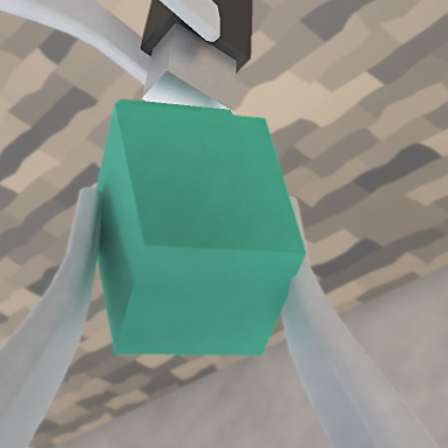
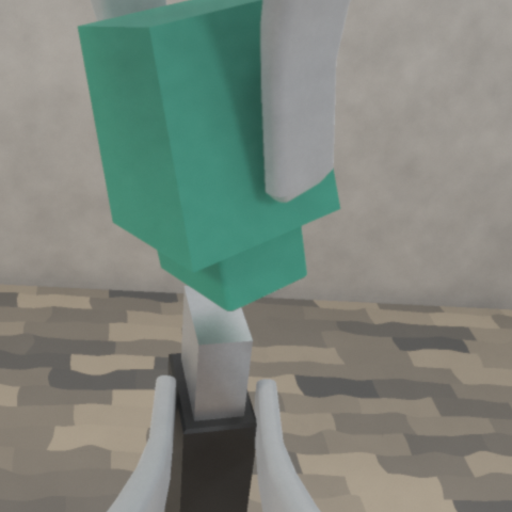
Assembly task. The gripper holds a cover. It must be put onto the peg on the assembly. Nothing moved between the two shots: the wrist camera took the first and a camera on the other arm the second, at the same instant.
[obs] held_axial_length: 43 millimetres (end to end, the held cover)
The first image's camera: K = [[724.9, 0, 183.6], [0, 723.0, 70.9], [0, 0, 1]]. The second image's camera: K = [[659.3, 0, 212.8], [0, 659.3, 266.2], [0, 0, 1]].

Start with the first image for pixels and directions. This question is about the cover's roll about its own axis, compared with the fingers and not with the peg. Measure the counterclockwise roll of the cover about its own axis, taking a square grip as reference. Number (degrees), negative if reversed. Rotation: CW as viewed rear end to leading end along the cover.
-11

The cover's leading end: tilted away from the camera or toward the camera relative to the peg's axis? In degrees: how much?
away, 5 degrees

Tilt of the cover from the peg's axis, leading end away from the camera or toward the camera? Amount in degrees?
away, 5 degrees

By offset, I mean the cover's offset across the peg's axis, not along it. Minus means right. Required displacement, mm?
-3 mm

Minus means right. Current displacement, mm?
3 mm

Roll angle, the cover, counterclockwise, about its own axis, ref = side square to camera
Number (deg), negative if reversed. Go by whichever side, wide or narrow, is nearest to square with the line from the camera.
-23

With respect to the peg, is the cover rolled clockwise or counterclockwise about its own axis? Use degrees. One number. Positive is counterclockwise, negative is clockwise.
22

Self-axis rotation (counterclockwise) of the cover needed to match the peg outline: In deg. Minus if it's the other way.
-22
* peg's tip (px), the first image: (187, 105)
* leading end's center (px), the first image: (167, 135)
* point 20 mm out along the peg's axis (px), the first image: (178, 168)
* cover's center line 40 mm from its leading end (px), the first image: (204, 287)
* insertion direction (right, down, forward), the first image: [0.09, -0.59, 0.81]
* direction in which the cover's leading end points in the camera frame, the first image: [-0.16, -0.53, 0.83]
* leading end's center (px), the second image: (230, 271)
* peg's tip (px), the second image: (216, 312)
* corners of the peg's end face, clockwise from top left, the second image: (184, 286), (232, 283), (252, 340), (198, 345)
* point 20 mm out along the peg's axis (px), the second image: (223, 219)
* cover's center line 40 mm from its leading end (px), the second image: (187, 33)
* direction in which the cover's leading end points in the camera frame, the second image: [0.17, 0.88, 0.44]
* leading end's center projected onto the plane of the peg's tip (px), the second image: (226, 321)
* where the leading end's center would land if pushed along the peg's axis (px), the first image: (173, 101)
